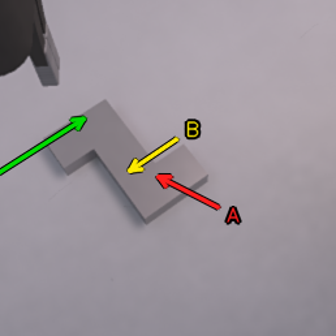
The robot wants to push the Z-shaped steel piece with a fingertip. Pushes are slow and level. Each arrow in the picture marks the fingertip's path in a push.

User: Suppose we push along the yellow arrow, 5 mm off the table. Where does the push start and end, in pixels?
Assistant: From (176, 139) to (130, 170)

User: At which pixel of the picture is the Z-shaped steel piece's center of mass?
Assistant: (125, 160)

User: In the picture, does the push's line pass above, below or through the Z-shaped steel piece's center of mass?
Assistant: Below it

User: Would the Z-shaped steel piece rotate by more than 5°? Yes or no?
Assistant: Yes
